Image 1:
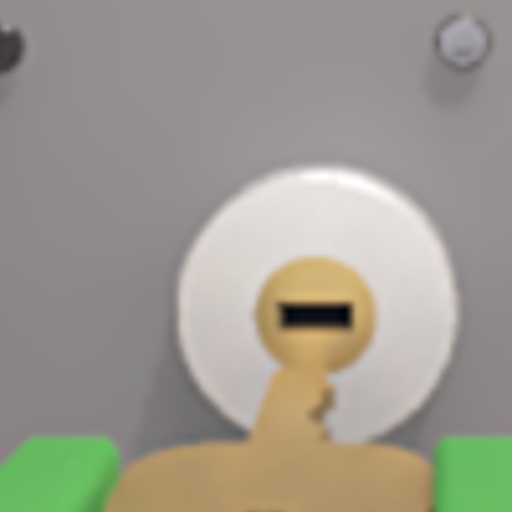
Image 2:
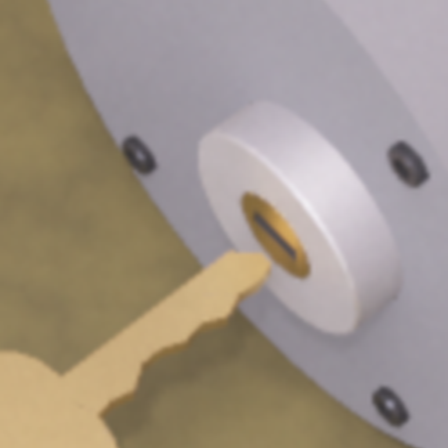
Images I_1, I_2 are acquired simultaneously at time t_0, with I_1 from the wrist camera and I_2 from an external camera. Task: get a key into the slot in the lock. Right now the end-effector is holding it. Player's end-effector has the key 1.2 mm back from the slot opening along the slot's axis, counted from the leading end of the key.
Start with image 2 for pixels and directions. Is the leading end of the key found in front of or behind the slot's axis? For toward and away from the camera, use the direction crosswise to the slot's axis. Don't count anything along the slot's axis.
Behind

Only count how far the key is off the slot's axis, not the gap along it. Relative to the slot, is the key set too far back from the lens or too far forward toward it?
Too far back from the lens, 6.1 mm.

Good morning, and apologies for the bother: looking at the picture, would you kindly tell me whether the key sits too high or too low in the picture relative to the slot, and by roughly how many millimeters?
Too low, by 2.0 mm
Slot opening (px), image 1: (315, 316)
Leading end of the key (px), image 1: (310, 374)
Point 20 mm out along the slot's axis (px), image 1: (301, 359)
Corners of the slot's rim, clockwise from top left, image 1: (277, 302), (353, 302), (353, 329), (278, 329)
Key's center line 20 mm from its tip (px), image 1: (296, 424)
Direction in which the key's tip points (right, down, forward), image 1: [0.00, -0.32, 0.95]
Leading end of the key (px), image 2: (265, 262)
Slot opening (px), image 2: (275, 235)
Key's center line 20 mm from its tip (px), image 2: (148, 350)
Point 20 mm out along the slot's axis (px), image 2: (157, 324)
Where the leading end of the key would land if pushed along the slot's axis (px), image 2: (272, 257)
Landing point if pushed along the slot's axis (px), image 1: (311, 371)
